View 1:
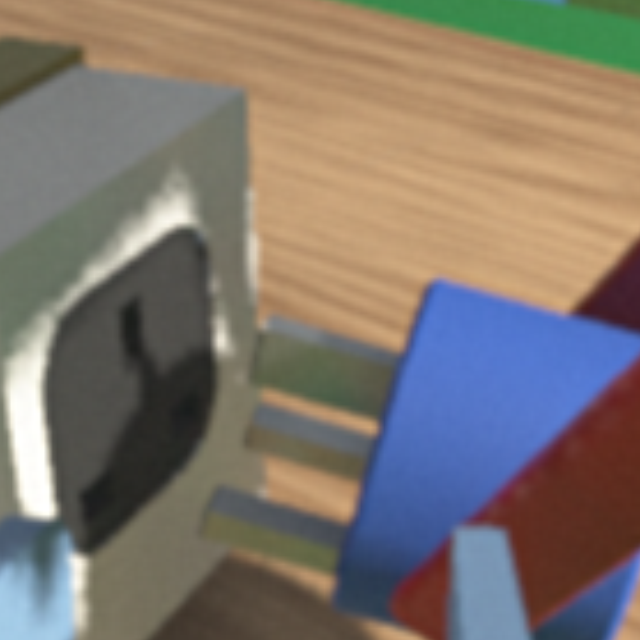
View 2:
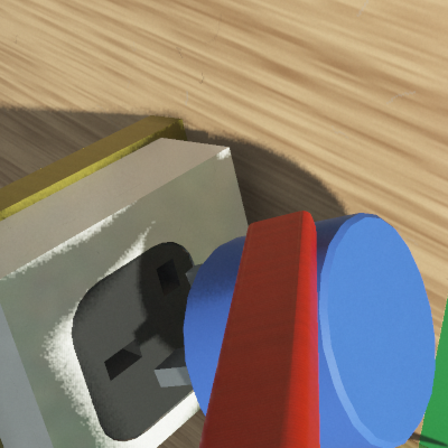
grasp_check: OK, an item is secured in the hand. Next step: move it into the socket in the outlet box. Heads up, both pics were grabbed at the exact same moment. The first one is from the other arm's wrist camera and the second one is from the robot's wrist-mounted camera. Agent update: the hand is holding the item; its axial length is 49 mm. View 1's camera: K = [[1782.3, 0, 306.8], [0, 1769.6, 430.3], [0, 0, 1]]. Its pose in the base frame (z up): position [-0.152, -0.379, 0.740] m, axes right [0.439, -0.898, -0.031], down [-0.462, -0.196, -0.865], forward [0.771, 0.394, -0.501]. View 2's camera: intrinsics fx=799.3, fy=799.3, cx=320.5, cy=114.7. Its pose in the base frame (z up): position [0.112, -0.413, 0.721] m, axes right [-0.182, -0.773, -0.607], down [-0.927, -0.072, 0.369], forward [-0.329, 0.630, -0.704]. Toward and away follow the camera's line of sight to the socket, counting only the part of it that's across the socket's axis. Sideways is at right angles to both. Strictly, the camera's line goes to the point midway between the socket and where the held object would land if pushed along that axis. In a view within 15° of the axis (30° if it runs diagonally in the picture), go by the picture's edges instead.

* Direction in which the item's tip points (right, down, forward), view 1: [-0.95, -0.29, 0.07]

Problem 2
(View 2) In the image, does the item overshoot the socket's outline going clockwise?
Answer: Yes.

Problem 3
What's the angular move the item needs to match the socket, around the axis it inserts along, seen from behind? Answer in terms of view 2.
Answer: 4 degrees counterclockwise
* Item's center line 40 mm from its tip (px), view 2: [345, 329]
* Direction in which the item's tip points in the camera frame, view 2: [-0.83, 0.23, 0.50]
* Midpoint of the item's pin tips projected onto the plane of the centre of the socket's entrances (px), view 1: [145, 379]
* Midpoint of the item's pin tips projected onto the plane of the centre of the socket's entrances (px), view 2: [146, 332]
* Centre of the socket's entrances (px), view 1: [136, 388]
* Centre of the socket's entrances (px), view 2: [149, 340]

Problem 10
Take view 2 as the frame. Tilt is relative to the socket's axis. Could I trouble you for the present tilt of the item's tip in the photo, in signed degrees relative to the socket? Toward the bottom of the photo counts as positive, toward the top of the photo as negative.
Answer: +19°

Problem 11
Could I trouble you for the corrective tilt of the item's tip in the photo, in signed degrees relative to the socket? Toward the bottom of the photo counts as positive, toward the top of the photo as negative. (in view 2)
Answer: -19°
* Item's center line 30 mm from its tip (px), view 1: [482, 472]
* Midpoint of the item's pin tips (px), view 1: [245, 401]
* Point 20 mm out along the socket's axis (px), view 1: [281, 419]
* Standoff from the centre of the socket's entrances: 14.0 mm
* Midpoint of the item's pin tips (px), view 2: [187, 348]
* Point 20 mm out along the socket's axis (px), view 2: [209, 363]

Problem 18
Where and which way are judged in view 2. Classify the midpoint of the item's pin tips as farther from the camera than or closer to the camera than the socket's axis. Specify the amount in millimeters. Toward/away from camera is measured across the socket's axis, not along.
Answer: Closer, 1.7 mm

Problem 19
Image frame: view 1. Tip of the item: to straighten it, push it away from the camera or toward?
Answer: Away

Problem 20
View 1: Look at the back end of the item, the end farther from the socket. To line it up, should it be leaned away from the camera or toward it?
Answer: Toward it
